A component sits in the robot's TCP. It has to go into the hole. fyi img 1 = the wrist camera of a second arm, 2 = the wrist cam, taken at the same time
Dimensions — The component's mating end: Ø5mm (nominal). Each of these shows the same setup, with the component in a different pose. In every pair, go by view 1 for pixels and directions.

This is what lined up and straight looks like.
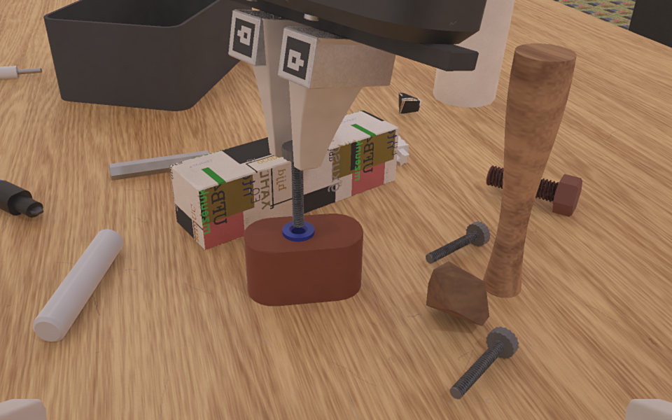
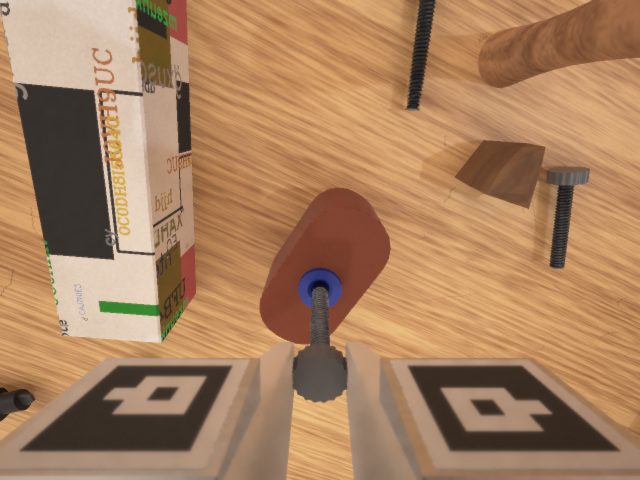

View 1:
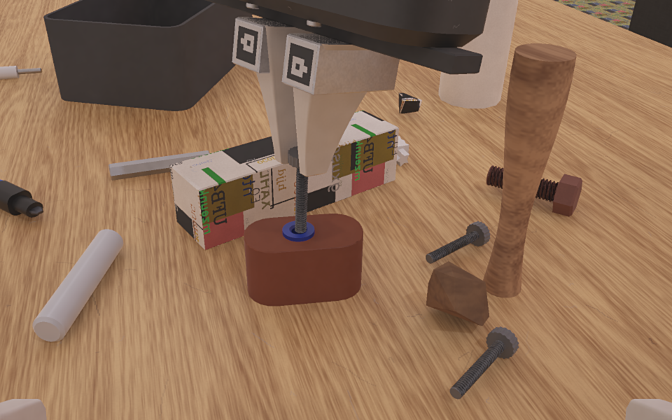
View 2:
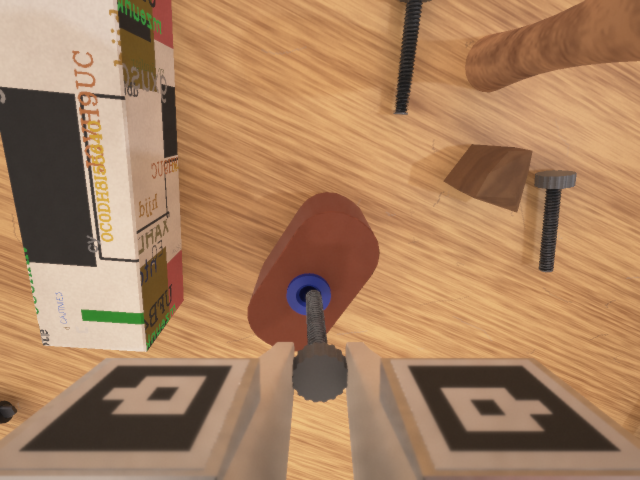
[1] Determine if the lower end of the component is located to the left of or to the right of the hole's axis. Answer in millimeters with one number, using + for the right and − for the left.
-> 0.9

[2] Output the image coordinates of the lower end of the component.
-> [300, 230]
